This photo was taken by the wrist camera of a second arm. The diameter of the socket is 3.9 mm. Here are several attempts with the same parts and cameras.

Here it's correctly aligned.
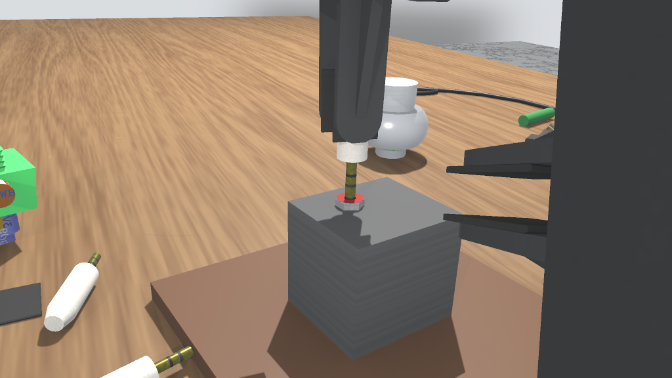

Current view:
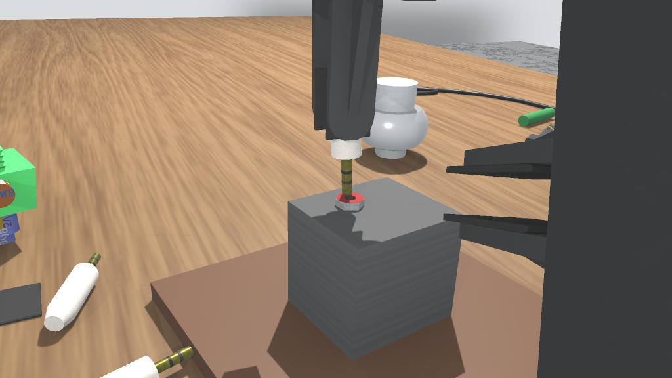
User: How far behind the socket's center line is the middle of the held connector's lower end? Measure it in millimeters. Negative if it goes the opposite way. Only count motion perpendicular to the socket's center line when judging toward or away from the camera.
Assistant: 2.8
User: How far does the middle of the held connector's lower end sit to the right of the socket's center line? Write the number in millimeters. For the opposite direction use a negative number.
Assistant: -1.1
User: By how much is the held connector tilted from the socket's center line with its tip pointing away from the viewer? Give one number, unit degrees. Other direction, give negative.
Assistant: 1

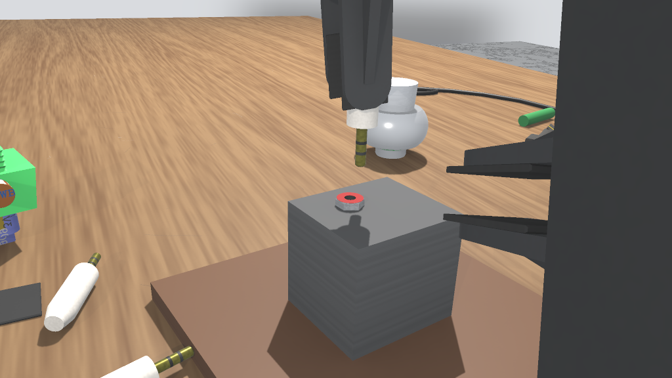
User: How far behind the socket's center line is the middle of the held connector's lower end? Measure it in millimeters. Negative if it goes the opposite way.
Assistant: 1.3
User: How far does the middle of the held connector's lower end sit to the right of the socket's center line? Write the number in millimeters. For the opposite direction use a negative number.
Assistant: 2.8
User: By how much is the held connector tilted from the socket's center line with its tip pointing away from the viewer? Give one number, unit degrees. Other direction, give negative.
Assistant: 1

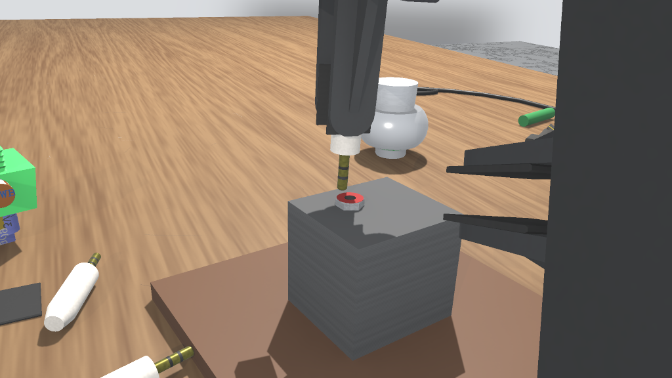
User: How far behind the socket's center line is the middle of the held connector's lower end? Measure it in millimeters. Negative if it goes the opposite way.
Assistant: 6.6
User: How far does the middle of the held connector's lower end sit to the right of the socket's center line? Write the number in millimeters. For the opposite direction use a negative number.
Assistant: -2.8
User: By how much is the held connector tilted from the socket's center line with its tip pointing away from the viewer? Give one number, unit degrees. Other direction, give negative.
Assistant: 0

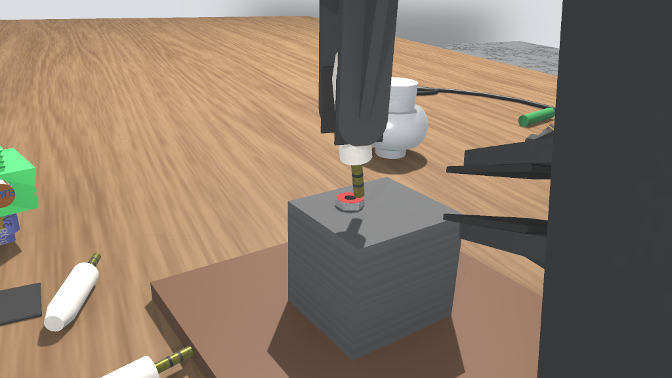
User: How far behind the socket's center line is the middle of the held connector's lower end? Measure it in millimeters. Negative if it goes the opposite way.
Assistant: -6.4
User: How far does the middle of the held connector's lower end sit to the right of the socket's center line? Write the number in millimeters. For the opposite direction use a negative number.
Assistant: 2.9
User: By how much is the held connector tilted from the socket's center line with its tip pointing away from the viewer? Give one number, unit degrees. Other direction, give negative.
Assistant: 9

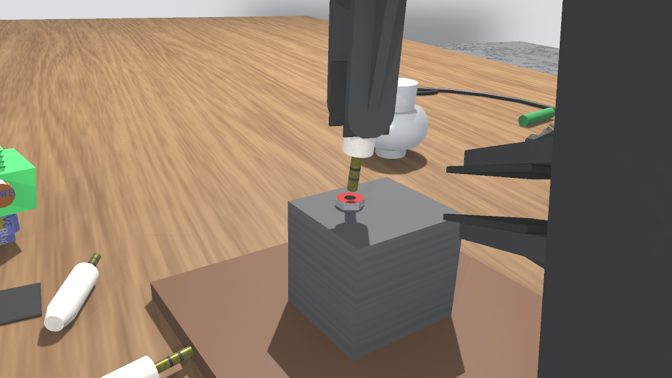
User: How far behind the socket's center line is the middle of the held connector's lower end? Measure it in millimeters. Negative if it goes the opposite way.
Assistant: -1.3
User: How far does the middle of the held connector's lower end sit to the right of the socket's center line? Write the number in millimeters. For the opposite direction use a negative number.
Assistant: 0.5
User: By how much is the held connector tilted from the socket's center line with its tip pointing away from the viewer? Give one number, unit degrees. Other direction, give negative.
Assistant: 5

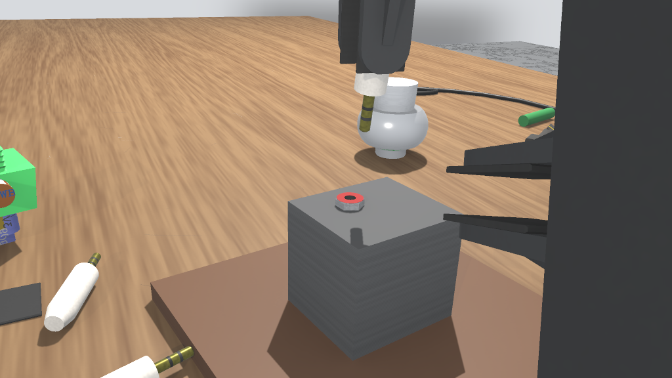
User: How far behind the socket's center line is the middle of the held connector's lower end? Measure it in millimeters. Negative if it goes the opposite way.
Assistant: 1.6
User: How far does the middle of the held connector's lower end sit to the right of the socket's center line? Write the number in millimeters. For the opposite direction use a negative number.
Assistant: 3.5
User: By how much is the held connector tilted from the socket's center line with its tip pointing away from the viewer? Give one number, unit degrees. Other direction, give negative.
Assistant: 11

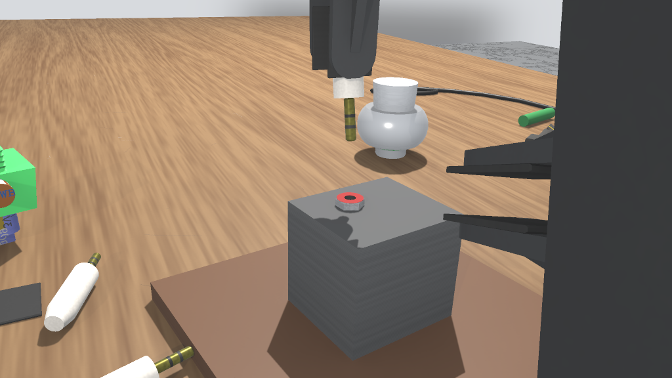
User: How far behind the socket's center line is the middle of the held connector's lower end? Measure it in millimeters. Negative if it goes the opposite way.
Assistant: 4.9
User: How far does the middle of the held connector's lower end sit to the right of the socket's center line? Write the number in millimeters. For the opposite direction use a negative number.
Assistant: -0.5
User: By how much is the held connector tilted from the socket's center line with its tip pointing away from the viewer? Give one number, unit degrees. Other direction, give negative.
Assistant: -12
